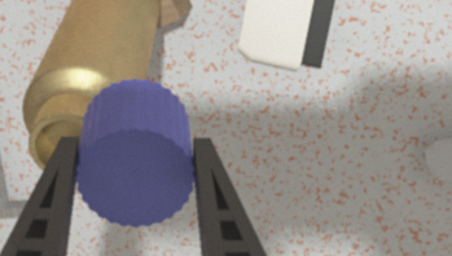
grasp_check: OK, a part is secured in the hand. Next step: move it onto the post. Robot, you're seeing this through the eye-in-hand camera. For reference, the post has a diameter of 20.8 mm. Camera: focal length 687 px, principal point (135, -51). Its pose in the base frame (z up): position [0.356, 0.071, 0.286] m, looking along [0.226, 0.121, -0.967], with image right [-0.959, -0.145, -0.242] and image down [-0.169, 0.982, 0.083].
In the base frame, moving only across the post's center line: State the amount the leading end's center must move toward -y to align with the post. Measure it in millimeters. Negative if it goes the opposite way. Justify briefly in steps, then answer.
Move to the right ≈ -14.9 mm, along [-0.97, 0.12, -0.19]
Move further from the camera ≈ 13.6 mm, along [0.16, 0.96, -0.21]
y: -14.9 × 0.12 + 13.6 × 0.96 = 11.3 mm
=> -11.3
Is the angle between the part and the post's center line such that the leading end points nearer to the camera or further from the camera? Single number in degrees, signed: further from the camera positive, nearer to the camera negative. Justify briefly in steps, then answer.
Leading end at (136, 125)
20 mm back along its center line: (135, 177)
If it were straight, that would be at (125, 177)
The difference has a component of 2.2 px nearer to the camera
At about 3.76 px/mm, that's 2.2 / 3.76 = 0.6 mm
Its back end leans asin(0.6 / 20) = 2° that way, so its leading end points further from the camera
=> 2
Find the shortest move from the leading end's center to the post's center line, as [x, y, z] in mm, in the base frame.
[16.7, 11.3, 0.0]
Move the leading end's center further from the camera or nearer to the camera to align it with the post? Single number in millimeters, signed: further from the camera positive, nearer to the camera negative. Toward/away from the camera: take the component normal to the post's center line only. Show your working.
Leading end at (136, 125), post at (67, 148)
Gap along the axis ≈ 1.5 mm
Pushed straight on, it lands at (136, 121)
Its miss has a component of 45.2 px nearer to the camera
Scale that way ≈ 3.33 px/mm
Offset = 45.2 / 3.33 = 13.6 mm
=> 13.6
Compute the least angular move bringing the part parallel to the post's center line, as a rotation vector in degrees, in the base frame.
[-1, 6, -2]
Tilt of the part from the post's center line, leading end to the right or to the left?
Left
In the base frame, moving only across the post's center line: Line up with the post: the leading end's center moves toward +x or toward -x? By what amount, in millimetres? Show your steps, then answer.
Move to the right ≈ -14.9 mm, along [-0.97, 0.12, -0.19]
Move further from the camera ≈ 13.6 mm, along [0.16, 0.96, -0.21]
x: -14.9 × -0.97 + 13.6 × 0.16 = 16.6 mm
=> +x, 16.6 mm
